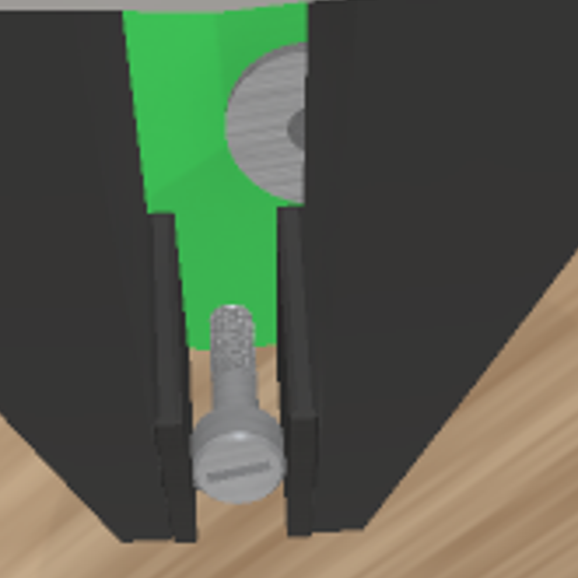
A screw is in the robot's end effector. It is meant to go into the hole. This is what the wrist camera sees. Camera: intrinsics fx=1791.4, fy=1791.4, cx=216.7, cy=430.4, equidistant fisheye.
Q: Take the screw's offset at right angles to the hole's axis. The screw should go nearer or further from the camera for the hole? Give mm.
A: Nearer, 10 mm.
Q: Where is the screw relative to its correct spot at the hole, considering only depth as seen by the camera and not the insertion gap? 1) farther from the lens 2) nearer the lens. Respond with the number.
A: 1
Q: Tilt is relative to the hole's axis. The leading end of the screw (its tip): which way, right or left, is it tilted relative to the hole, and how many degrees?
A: Left, 5°
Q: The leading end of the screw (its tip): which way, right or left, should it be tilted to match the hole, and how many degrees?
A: Right, 5°
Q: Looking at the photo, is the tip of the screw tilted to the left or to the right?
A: To the left.
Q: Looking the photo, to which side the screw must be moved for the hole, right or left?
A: Right
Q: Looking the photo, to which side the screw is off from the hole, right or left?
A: Left
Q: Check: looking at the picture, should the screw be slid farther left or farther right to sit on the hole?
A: Farther right
